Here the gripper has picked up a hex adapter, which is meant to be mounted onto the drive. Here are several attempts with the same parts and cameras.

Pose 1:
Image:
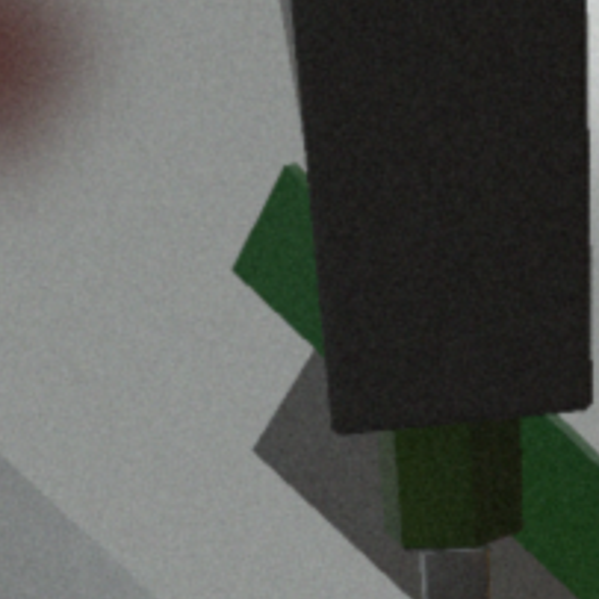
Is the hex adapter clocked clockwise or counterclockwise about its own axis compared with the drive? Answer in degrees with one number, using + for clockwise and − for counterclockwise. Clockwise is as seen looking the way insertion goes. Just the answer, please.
16.7
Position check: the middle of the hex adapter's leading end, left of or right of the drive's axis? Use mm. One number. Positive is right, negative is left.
0.0
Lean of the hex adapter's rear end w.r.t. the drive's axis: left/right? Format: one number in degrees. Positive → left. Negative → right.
-0.2
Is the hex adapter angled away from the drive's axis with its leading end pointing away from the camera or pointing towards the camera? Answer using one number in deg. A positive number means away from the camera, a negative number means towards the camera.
3.8

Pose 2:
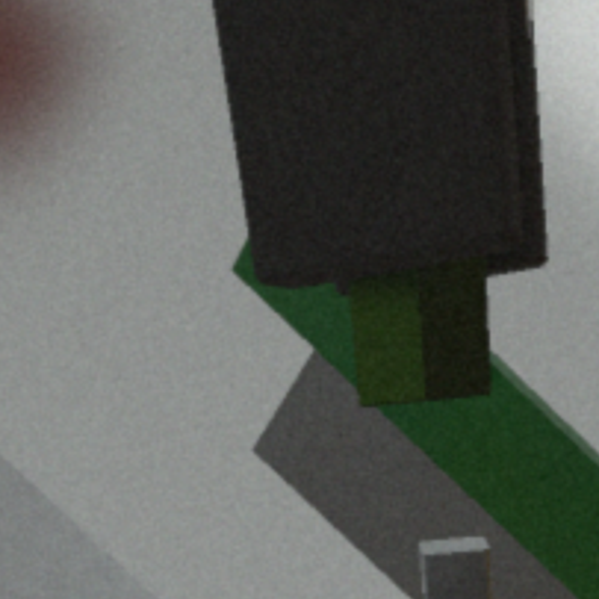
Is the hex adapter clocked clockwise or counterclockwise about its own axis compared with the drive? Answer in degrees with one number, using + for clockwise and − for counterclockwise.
31.8
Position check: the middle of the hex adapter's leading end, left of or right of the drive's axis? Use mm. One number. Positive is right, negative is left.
-1.8
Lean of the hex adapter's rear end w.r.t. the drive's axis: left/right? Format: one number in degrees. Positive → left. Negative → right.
0.0
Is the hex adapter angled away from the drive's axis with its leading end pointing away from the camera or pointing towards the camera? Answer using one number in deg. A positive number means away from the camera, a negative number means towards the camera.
-3.3

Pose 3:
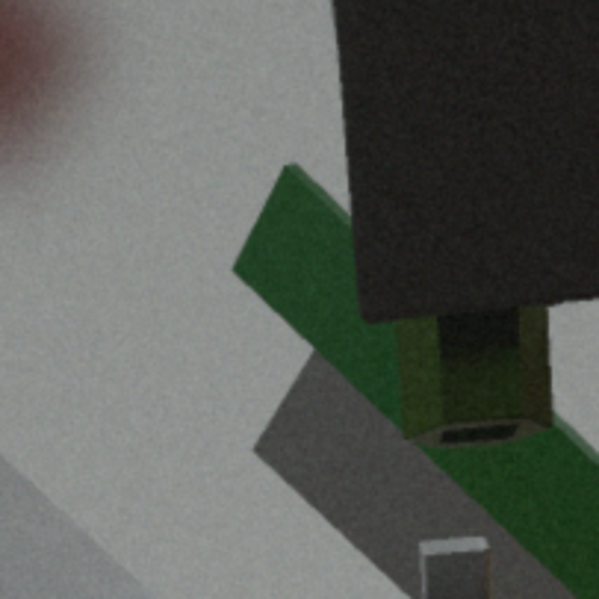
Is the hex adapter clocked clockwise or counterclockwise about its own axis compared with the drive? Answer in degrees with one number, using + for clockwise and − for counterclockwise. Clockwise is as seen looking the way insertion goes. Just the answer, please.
0.0
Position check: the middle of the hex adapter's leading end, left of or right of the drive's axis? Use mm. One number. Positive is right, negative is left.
2.8
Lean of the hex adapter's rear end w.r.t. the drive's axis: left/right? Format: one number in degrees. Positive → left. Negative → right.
0.6
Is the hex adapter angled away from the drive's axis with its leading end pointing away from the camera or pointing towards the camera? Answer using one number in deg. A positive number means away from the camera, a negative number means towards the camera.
-16.2

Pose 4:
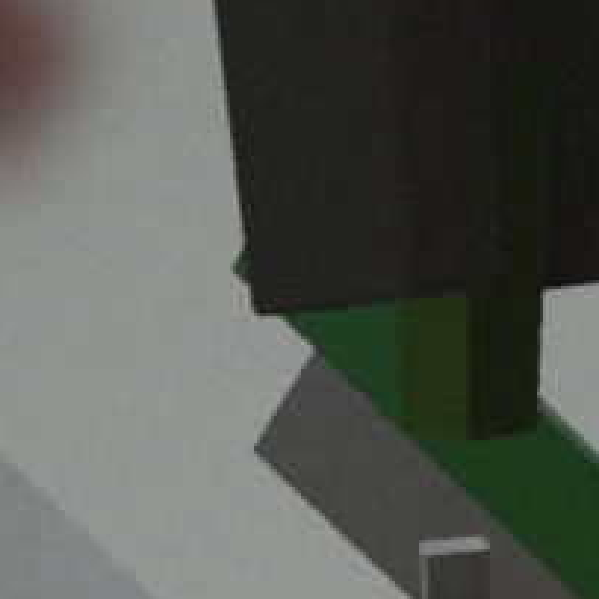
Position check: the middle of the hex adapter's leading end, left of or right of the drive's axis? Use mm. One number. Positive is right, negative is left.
2.1
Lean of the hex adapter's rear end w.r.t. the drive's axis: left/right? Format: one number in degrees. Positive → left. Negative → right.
-3.2
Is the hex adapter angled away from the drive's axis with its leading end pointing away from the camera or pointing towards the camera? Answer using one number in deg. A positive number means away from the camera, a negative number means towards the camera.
9.4

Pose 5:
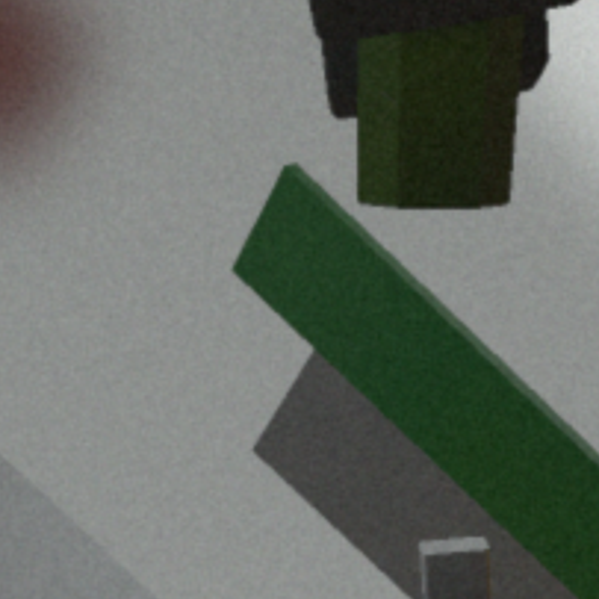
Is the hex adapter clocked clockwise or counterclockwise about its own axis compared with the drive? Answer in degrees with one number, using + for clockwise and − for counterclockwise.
0.0
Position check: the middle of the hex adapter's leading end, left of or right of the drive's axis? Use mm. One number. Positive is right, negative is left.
-0.1
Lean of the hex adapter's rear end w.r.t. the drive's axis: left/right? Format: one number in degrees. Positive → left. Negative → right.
-6.5
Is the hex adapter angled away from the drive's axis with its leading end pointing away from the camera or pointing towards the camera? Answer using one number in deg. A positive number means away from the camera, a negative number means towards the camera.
8.8

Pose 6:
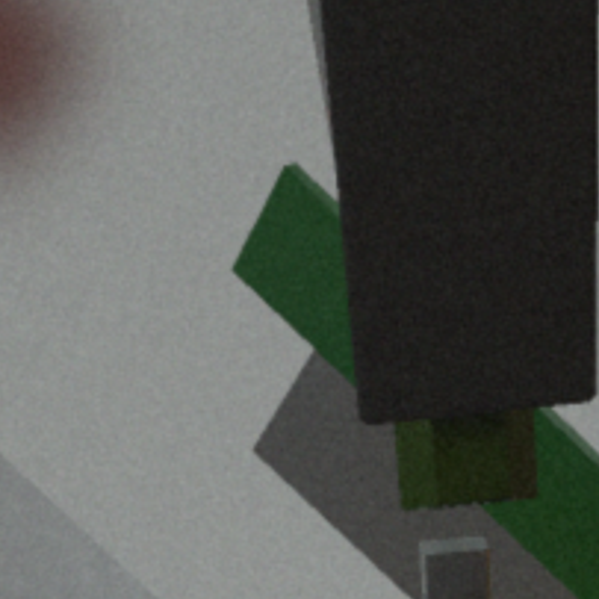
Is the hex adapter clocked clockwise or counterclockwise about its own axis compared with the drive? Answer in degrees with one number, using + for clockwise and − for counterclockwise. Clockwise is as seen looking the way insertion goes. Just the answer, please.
0.0
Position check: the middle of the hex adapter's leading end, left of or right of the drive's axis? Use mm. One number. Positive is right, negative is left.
1.8
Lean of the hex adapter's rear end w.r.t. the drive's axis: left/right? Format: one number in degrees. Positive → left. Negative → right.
1.0
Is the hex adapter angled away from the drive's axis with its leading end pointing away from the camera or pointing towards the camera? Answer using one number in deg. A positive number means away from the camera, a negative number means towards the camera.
-10.1

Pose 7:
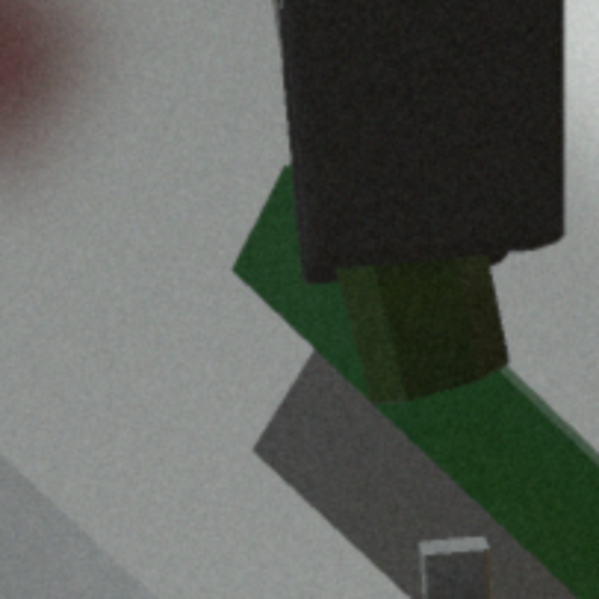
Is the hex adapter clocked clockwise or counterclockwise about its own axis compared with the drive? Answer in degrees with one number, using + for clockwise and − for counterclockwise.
0.6
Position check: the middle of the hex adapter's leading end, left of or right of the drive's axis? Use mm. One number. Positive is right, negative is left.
-0.3
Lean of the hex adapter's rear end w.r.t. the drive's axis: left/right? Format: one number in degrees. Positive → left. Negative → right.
10.4
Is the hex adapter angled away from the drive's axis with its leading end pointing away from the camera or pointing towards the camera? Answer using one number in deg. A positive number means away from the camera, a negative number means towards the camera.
2.9

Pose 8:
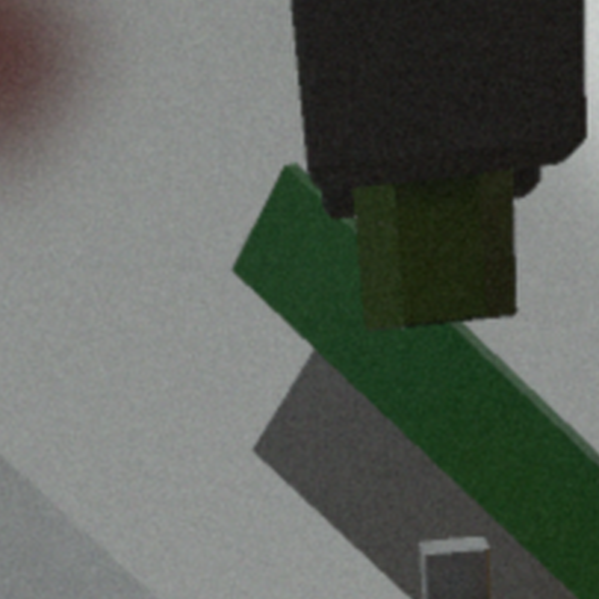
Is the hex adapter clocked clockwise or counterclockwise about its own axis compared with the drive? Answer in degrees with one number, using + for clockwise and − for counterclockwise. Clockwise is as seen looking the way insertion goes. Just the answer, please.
0.0
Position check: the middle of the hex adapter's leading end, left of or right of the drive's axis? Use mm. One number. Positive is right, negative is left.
0.0
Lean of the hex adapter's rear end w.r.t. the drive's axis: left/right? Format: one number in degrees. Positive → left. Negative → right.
0.0
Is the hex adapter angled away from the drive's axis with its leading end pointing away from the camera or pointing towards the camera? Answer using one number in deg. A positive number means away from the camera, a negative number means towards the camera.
0.0
